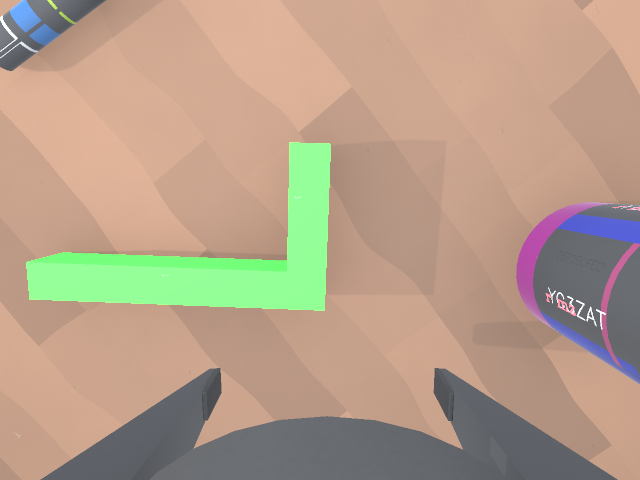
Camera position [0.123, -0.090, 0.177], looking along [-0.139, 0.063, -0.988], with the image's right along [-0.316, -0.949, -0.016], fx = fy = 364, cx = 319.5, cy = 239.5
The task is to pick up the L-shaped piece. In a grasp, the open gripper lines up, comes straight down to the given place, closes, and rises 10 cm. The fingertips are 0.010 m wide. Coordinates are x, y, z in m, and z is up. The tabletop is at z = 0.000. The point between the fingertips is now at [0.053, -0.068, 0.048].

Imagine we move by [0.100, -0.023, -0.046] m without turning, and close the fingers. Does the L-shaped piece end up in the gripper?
No.

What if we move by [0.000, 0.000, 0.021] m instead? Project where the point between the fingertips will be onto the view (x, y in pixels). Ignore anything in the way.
[327, 414]

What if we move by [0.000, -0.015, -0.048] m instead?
[355, 320]

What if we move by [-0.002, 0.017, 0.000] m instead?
[287, 397]
